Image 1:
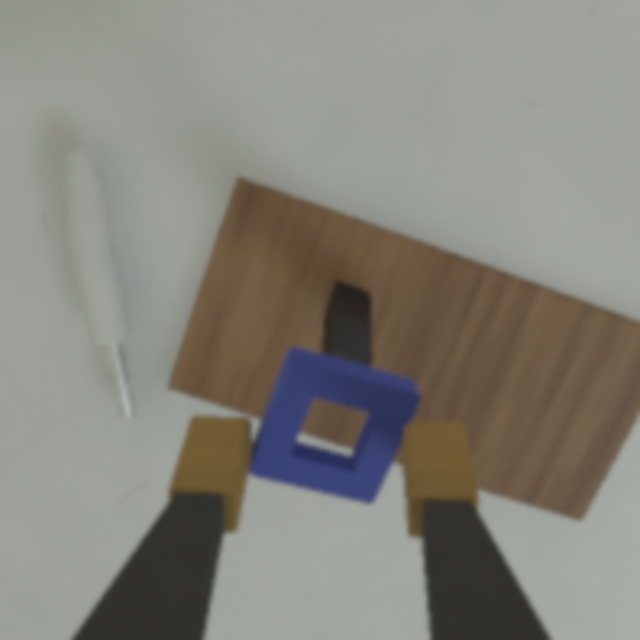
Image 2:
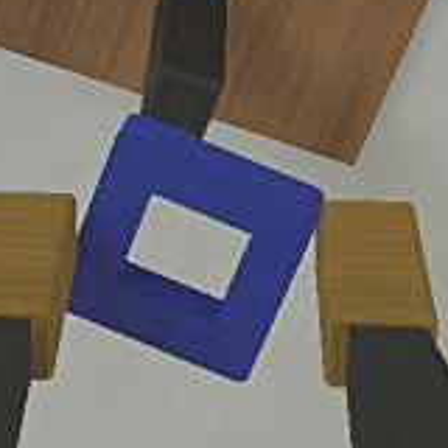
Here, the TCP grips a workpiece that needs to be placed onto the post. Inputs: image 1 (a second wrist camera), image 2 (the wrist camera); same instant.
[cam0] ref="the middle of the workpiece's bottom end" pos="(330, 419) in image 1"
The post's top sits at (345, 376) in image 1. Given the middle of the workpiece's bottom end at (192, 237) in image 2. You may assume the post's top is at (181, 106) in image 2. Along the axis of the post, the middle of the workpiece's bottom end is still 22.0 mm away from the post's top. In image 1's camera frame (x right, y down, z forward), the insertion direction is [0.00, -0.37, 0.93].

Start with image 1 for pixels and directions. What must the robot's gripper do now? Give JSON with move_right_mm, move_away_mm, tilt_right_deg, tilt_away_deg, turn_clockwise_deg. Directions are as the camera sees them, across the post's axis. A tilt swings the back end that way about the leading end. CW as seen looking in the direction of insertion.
{"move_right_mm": 2.0, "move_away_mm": 3.3, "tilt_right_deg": -8, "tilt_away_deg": -2, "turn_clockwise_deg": 0}
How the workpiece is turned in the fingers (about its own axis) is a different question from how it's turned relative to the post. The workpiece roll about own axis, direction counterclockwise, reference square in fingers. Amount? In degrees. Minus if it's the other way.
-19
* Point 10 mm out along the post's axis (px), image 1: (344, 403)
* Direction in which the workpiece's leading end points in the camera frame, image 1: [-0.14, -0.41, 0.90]
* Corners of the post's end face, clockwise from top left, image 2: (164, 73), (216, 91), (197, 138), (146, 120)
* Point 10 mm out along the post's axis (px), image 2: (177, 147)
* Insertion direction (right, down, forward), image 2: [0.00, -0.37, 0.93]
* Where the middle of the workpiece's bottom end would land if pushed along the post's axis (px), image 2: (198, 135)
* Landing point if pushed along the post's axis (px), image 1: (334, 357)
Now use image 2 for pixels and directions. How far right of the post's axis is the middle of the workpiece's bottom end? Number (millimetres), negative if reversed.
2.1
